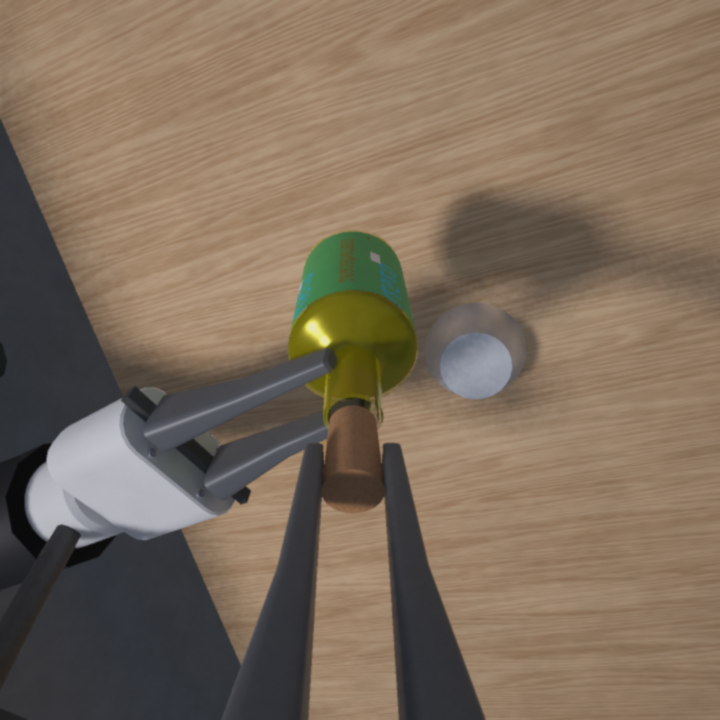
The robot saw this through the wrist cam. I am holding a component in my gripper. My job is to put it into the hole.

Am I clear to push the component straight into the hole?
Yes. It's lined up and straight, so slide it straight in.
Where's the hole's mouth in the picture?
[353, 417]
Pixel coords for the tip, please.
[353, 424]
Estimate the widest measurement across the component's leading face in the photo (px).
47 px
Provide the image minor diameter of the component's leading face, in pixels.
36 px
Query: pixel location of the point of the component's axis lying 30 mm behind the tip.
[353, 481]
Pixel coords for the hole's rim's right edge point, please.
[378, 417]
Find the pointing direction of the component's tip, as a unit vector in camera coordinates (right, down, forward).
[-0.02, -0.55, 0.83]
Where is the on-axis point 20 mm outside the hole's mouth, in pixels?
[353, 452]
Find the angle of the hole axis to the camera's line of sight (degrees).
40°
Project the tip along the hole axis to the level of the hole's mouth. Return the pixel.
[353, 417]
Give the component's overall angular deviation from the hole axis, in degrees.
0°
